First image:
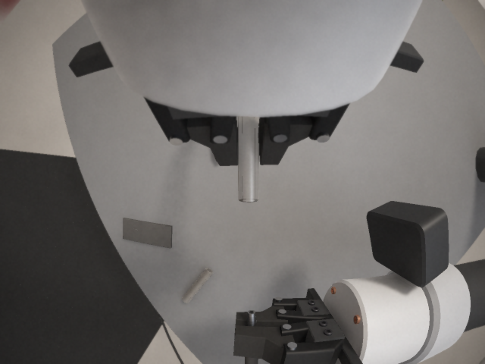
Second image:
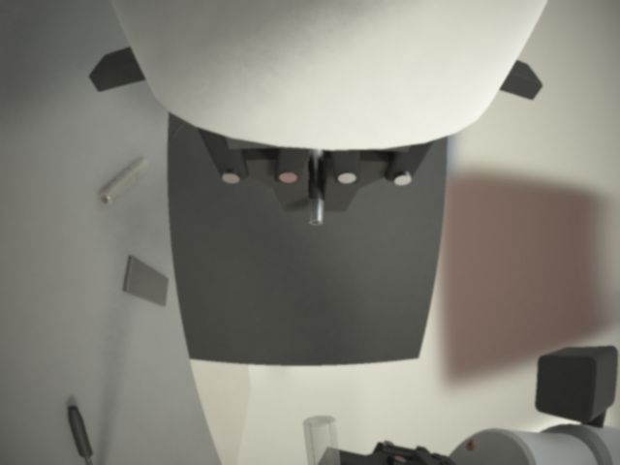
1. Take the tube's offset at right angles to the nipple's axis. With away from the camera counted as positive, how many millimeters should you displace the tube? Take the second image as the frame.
-0.9 mm

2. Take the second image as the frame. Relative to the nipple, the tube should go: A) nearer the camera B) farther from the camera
A

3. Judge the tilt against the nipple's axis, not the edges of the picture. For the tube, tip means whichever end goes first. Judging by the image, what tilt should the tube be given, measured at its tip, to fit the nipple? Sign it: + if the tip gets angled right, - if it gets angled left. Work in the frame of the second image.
6°

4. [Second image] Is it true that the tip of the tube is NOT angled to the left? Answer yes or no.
no

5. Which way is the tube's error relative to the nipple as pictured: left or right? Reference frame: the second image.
Right
